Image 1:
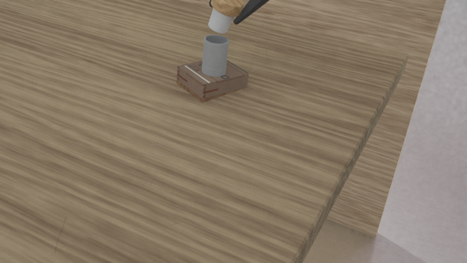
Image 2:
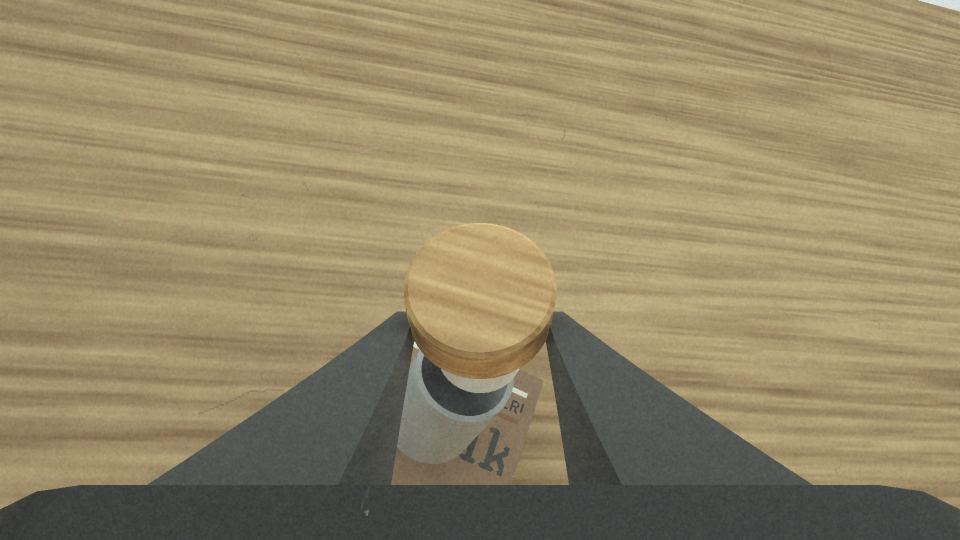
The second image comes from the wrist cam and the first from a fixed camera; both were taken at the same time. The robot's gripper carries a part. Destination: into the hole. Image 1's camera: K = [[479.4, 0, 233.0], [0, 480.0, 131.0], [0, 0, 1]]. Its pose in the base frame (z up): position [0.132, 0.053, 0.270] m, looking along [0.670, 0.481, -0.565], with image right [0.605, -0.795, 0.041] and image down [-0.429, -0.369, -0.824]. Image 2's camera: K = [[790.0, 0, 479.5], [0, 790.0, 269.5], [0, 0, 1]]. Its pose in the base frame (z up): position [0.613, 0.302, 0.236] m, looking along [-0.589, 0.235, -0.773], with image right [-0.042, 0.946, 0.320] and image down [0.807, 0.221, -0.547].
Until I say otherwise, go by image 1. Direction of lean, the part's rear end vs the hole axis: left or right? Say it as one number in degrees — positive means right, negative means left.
16

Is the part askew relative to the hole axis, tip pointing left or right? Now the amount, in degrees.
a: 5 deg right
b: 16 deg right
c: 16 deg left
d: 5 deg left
c

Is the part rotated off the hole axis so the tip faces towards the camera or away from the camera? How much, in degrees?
away, 8 deg

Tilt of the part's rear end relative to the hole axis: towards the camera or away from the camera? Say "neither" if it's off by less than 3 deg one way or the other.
towards
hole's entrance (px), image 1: [216, 39]
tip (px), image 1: [217, 27]
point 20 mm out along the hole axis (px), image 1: [218, 21]
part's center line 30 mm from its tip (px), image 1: [227, 2]
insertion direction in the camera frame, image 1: [-0.10, 0.85, 0.52]
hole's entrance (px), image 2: [465, 372]
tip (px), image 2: [480, 352]
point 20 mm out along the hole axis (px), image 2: [488, 341]
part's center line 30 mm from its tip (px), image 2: [480, 299]
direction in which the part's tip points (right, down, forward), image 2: [0.00, 0.48, 0.88]
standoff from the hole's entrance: 13.3 mm
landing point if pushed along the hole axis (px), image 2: [465, 372]
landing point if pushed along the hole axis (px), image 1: [216, 39]
